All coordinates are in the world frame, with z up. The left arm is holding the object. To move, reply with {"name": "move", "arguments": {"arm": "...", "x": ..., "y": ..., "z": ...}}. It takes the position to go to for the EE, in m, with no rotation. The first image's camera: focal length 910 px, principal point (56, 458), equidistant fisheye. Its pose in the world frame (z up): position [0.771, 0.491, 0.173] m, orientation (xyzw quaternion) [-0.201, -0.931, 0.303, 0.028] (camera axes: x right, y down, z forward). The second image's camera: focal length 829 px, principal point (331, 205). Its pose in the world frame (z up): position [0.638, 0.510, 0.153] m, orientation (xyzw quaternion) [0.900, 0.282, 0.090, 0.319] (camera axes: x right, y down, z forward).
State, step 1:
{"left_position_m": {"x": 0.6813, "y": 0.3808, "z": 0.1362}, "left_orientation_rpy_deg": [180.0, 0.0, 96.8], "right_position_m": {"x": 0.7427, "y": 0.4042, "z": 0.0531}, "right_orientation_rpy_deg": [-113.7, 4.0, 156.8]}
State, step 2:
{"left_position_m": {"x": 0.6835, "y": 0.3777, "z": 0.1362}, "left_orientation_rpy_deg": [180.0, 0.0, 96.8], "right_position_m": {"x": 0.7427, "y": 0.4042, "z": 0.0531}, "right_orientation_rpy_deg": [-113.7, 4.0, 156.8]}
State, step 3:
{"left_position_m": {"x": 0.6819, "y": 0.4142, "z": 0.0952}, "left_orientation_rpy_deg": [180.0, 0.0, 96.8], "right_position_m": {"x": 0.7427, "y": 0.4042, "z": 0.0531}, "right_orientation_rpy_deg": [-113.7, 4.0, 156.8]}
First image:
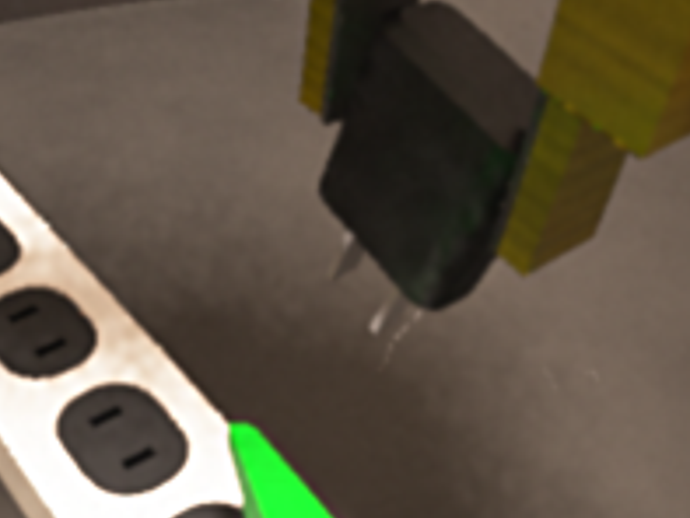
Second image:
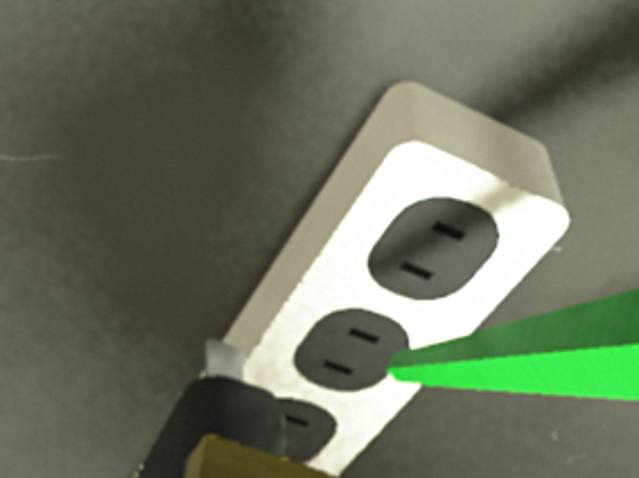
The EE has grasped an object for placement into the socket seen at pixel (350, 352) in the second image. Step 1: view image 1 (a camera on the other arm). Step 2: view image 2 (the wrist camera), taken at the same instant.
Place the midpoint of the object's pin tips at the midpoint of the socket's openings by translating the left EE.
{"name": "move", "arguments": {"arm": "left", "x": 0.7228, "y": 0.3982, "z": 0.0582}}
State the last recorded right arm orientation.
[-113.7, 4.0, 156.8]
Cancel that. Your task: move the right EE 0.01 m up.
{"name": "move", "arguments": {"arm": "right", "x": 0.7427, "y": 0.4042, "z": 0.0631}}
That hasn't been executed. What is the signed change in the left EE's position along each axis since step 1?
{"x": 0.0006, "y": 0.0334, "z": -0.0410}
